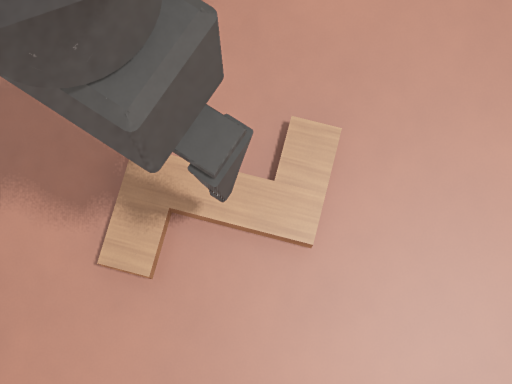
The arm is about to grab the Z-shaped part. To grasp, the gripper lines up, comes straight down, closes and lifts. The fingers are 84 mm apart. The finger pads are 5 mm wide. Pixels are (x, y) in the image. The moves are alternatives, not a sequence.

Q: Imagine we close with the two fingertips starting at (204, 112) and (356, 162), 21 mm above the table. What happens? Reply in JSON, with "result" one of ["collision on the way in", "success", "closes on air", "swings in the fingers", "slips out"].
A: {"result": "closes on air"}

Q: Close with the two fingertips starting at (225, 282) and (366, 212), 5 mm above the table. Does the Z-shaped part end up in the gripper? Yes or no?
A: No

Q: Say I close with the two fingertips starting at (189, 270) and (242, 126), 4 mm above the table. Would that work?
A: Yes

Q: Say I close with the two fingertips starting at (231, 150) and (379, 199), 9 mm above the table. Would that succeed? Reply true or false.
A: true

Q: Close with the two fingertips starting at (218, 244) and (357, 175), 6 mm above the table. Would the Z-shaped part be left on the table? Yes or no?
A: Yes

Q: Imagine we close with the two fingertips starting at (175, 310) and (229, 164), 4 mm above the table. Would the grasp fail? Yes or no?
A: No

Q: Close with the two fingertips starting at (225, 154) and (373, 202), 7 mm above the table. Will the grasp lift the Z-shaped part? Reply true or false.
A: true

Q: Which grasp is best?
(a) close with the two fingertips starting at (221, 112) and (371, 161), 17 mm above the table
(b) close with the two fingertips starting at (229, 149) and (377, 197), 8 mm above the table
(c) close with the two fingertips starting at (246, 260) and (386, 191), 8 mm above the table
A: (b)

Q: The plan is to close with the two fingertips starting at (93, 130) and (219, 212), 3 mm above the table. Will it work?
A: No

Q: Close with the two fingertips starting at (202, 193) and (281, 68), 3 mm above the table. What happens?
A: A finger hits the Z-shaped part on the way in.
